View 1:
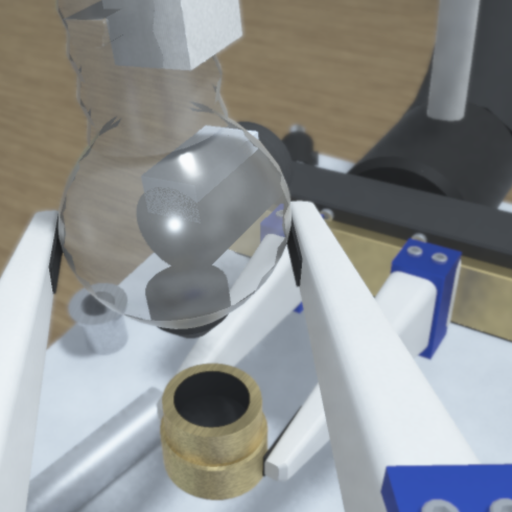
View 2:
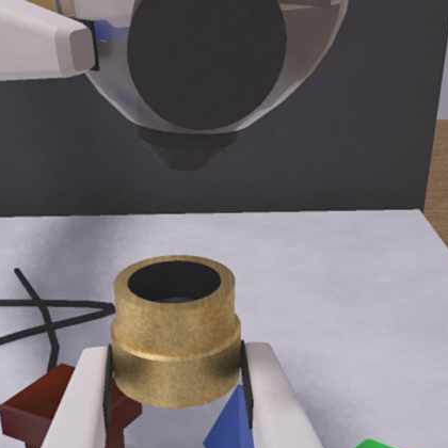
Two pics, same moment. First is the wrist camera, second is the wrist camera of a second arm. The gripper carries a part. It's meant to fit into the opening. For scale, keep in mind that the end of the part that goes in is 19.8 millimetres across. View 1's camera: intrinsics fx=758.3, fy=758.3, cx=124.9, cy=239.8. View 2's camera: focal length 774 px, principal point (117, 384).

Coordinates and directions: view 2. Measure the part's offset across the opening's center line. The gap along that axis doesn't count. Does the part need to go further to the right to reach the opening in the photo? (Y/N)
N

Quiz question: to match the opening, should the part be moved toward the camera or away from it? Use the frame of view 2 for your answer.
Toward it

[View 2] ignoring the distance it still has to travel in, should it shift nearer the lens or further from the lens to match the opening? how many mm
nearer the lens, 2 mm

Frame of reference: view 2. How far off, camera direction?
2 mm too far from the camera.

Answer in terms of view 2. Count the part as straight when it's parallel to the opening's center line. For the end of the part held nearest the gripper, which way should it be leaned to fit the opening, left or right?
left

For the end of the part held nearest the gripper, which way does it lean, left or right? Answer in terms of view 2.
right
